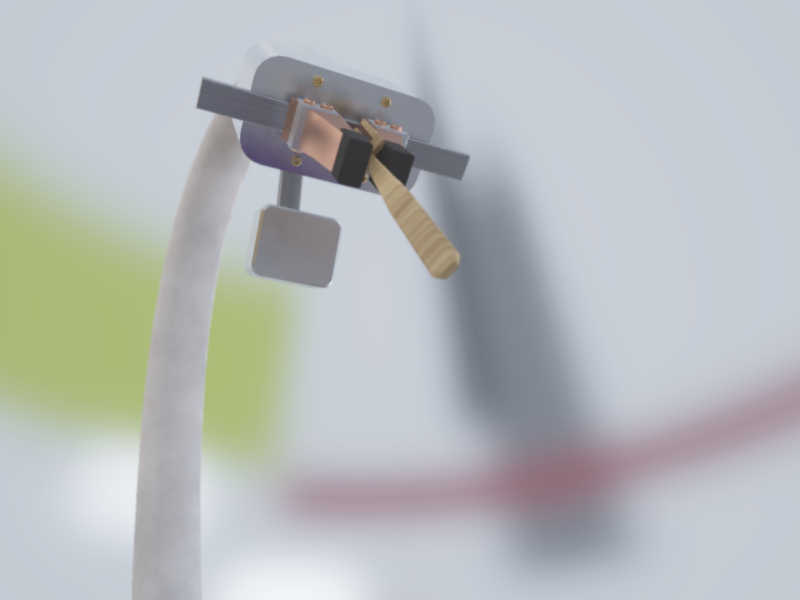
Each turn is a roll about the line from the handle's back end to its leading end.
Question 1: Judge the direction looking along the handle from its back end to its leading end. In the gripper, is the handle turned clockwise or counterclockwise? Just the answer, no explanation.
counterclockwise

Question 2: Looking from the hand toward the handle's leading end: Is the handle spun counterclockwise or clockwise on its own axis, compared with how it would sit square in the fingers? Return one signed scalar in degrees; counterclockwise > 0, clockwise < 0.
26

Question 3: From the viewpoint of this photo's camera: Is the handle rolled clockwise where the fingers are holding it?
yes

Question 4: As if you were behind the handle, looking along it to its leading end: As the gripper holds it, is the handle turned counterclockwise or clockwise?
counterclockwise
